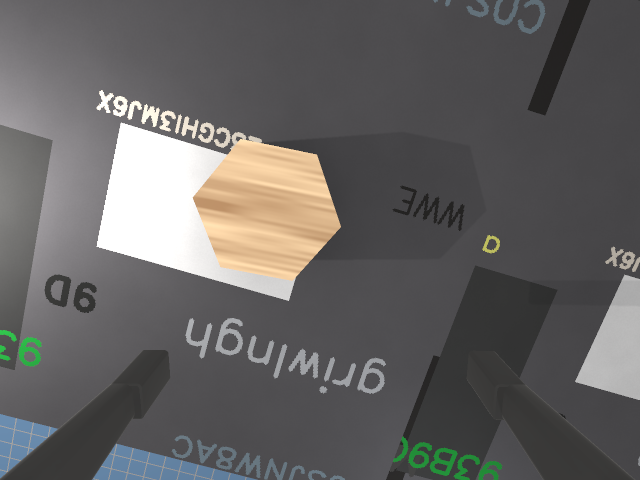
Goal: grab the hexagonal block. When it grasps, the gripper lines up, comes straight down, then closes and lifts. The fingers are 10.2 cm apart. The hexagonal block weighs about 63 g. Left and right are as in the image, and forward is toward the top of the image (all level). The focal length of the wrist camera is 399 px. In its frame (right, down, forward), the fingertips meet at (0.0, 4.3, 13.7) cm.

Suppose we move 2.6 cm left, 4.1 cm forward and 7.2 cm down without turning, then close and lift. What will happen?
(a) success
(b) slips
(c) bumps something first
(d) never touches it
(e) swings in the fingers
a

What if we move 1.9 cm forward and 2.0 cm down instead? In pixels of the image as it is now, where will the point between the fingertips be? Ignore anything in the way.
(318, 293)

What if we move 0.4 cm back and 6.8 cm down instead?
(318, 305)
